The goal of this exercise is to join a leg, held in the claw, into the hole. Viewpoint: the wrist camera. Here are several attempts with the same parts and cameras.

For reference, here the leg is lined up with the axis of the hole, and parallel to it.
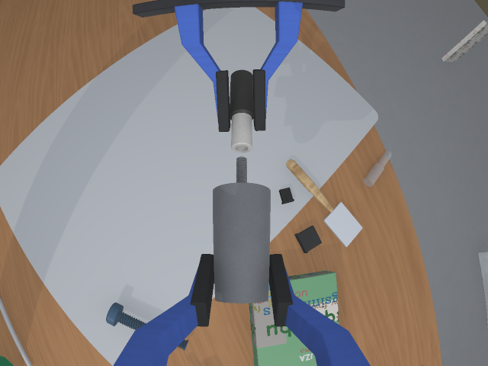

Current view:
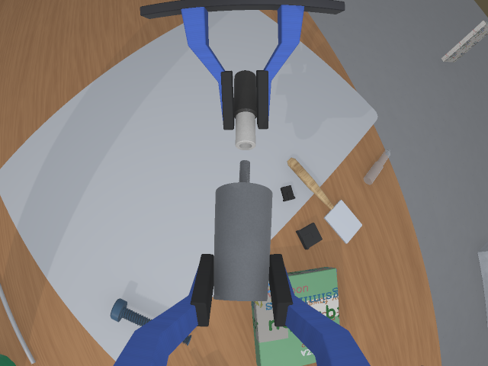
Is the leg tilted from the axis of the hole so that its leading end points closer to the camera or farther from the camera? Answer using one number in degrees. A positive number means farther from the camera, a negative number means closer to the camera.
5
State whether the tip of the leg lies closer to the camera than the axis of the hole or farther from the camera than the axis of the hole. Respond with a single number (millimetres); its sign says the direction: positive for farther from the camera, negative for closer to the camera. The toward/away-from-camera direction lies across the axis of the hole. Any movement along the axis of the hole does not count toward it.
0.0
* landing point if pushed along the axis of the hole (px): (245, 146)

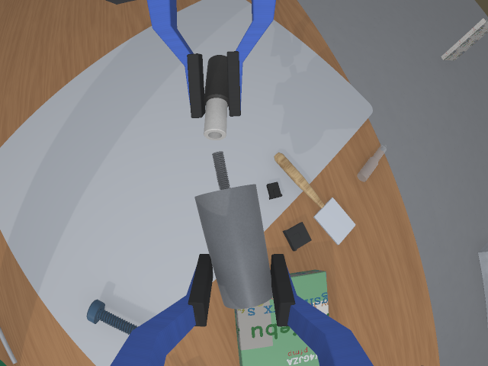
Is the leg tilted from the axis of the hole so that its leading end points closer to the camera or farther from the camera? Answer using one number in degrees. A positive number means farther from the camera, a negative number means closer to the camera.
-14
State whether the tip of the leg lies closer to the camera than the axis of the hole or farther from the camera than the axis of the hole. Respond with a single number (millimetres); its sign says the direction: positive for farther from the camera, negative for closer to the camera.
-3.0
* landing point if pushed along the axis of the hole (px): (218, 132)

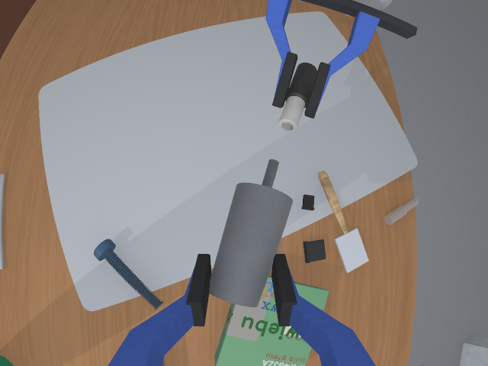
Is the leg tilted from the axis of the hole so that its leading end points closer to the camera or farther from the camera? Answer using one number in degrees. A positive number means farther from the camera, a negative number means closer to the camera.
-6
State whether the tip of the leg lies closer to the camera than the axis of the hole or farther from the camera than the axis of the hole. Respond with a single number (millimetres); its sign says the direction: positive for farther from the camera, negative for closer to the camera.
-1.2
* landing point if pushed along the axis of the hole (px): (287, 125)

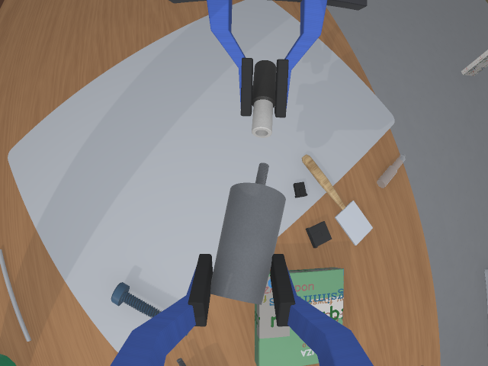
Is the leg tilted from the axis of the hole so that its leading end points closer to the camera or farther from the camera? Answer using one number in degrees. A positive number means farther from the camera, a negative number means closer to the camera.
6
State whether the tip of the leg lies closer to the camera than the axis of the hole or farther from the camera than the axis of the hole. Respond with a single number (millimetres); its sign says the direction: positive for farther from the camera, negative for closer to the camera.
5.2
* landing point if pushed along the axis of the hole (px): (265, 137)

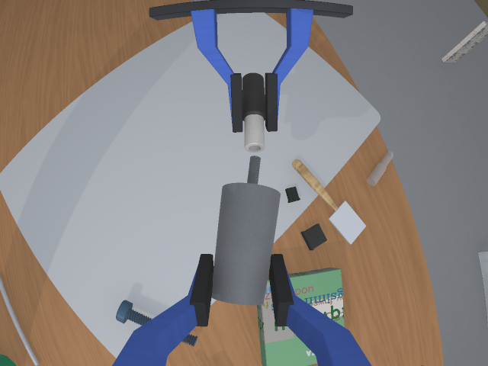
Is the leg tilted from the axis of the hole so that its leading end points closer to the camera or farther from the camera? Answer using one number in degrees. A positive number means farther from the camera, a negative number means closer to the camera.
-2
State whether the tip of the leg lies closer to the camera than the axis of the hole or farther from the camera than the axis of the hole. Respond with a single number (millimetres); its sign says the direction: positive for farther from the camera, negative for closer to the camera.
-8.7
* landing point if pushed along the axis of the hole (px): (255, 141)

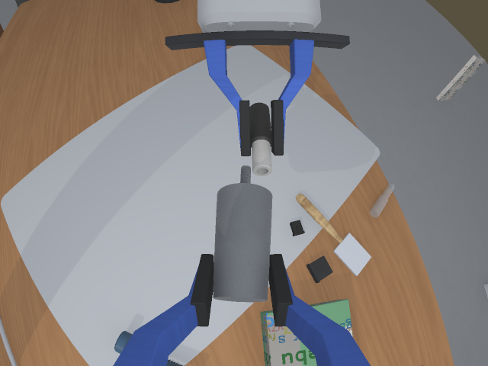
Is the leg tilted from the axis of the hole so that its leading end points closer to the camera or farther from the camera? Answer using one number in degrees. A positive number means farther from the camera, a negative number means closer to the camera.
0
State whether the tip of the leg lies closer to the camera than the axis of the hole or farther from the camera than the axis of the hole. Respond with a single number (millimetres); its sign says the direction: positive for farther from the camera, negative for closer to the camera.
-5.8
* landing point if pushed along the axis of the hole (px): (246, 166)

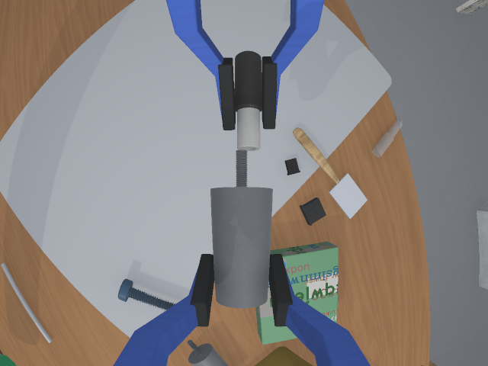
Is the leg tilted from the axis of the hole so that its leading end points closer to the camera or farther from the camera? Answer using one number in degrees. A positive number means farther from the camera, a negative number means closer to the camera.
1
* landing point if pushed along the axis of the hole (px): (241, 147)
